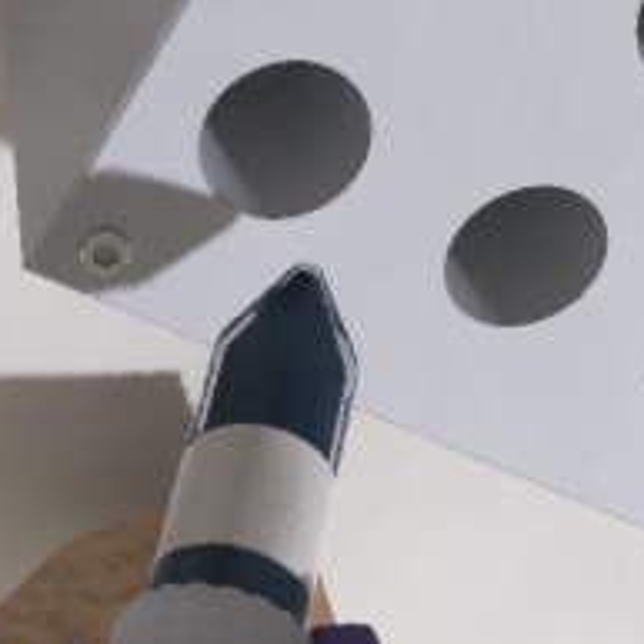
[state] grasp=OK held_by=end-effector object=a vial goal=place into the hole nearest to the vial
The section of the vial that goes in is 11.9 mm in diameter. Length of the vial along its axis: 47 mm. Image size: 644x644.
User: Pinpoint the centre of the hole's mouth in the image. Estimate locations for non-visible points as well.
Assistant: [284, 142]

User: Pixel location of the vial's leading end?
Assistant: [306, 275]

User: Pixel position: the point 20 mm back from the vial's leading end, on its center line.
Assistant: [265, 448]

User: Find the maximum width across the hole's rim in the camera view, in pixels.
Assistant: 179

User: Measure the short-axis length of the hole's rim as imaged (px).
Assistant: 153

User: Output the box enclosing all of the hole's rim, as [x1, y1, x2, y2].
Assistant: [198, 60, 372, 219]

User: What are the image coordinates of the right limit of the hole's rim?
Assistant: [370, 113]

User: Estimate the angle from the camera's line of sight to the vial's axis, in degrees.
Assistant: 42.6

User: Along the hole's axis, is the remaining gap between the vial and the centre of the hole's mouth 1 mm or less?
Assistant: No

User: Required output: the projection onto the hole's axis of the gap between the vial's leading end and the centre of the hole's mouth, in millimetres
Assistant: 9.7

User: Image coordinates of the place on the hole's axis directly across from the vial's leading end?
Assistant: [302, 202]

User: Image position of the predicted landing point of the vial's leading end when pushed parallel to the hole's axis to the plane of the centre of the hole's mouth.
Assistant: [289, 214]

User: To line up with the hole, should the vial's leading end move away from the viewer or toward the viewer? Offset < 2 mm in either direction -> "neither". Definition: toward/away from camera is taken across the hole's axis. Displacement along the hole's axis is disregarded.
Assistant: Toward

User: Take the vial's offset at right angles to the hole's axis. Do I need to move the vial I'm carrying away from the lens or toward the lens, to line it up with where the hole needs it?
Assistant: I need to move it toward the lens.

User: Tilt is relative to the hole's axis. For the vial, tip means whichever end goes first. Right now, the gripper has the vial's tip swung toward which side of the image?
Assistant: Right

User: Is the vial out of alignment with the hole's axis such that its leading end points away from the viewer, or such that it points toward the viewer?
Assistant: Toward

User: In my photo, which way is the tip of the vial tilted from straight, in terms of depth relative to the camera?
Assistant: Toward the camera

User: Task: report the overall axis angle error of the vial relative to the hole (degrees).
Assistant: 20.0
